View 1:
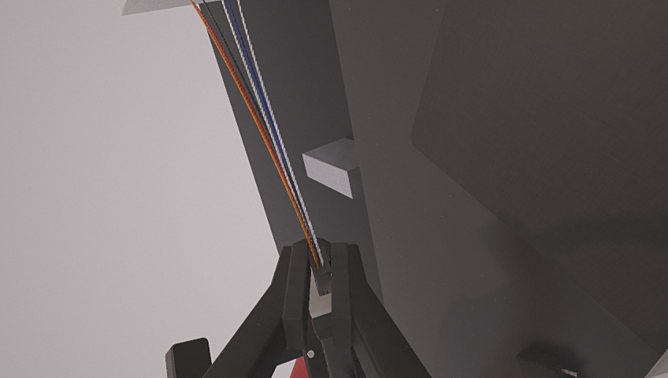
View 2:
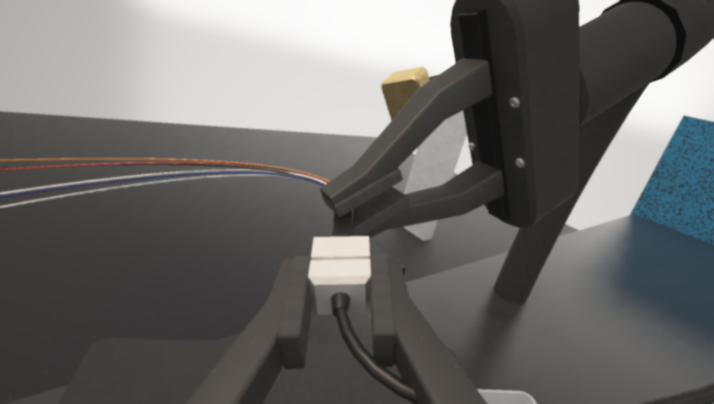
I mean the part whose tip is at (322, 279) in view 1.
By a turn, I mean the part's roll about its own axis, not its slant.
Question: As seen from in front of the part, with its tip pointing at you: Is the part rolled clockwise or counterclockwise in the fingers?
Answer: Clockwise

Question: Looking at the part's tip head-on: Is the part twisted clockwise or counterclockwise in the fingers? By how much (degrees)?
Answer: Clockwise, 16 deg
